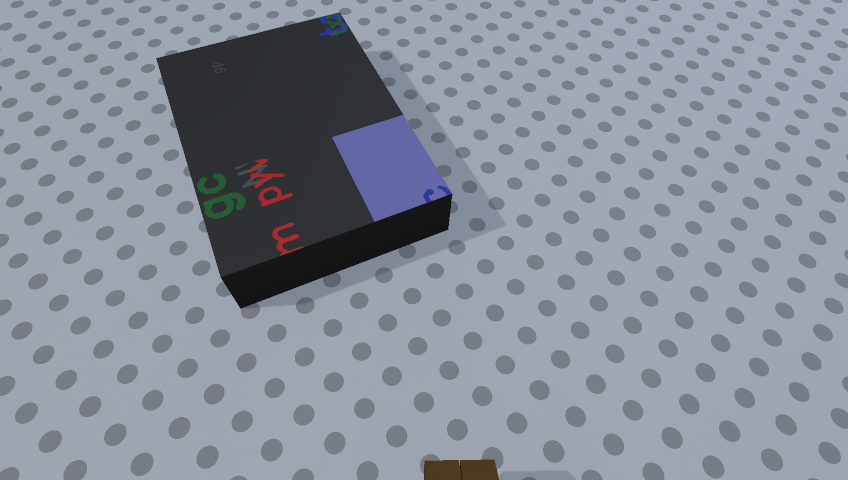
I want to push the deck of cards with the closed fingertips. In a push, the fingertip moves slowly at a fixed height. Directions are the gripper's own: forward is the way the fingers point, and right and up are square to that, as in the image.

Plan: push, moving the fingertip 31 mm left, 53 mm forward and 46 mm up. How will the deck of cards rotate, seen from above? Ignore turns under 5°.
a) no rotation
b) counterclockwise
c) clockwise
a
